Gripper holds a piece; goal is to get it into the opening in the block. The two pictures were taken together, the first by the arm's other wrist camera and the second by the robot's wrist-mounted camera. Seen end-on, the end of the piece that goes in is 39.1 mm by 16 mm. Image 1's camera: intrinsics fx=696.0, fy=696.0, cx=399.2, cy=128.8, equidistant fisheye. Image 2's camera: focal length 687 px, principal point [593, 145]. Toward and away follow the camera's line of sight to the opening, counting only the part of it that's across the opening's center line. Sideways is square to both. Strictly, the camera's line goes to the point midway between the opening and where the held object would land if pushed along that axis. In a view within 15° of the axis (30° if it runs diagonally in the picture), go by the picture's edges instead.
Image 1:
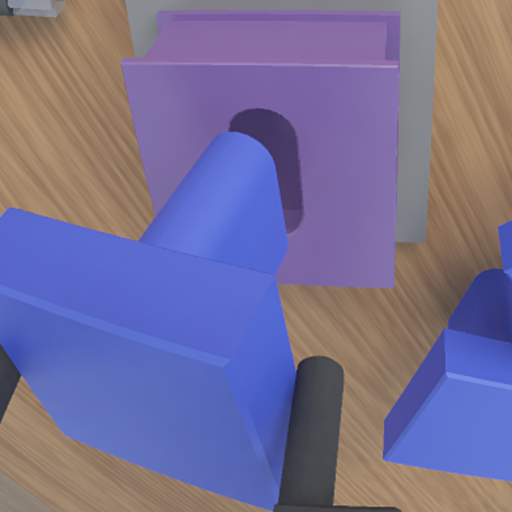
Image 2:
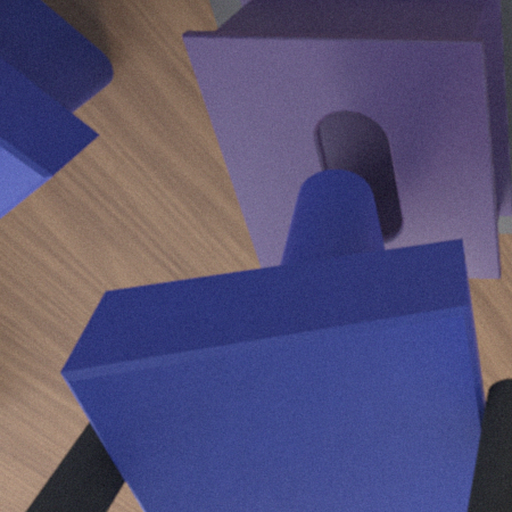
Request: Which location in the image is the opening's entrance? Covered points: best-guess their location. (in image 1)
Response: [265, 178]
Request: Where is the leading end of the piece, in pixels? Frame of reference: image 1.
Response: [250, 200]
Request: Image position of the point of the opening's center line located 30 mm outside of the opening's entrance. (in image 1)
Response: [242, 262]
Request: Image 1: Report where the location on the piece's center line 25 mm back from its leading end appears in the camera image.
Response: [201, 279]
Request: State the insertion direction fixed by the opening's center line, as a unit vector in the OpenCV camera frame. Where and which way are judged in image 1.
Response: [0.02, -0.55, 0.83]
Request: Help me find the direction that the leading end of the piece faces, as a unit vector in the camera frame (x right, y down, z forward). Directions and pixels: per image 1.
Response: [0.26, -0.58, 0.78]
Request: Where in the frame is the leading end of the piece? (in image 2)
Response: [346, 239]
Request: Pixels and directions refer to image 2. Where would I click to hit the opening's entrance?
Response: [360, 181]
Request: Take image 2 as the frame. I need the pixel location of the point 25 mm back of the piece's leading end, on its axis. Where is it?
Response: [336, 315]
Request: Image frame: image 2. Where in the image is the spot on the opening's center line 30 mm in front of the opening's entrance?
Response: [318, 266]
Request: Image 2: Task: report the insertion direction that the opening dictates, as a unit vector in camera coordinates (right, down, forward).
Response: [0.02, -0.55, 0.83]
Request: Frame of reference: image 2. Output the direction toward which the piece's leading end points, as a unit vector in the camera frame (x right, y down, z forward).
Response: [-0.22, -0.50, 0.84]
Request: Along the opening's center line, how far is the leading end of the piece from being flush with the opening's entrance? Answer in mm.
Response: 15.5 mm
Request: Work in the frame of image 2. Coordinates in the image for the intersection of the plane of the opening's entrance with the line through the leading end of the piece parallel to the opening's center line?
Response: [366, 198]
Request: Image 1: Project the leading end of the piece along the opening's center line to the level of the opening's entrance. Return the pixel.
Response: [262, 161]
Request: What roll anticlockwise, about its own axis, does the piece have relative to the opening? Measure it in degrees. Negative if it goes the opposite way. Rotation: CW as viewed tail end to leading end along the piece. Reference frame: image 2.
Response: 2
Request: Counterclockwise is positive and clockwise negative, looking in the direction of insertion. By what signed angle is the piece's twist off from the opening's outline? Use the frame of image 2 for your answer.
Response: +2°
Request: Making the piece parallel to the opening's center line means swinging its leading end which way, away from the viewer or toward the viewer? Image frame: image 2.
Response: toward
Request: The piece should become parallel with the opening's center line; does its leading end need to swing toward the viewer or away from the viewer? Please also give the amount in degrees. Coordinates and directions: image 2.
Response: toward, 9°
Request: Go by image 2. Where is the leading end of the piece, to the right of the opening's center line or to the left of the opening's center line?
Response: right
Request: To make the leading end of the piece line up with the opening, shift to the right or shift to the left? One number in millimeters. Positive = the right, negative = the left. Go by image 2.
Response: -2.9
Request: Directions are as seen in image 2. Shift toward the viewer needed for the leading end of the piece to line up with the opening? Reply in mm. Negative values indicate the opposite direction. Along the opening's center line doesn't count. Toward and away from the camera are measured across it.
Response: 4.5
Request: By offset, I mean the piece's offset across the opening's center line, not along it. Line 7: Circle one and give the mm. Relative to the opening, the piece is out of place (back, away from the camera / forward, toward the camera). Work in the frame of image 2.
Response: Back, away from the camera, 4.5 mm
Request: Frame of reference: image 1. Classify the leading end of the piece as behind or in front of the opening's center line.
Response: in front
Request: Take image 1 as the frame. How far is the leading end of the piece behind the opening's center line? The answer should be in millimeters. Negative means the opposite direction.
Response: -4.9
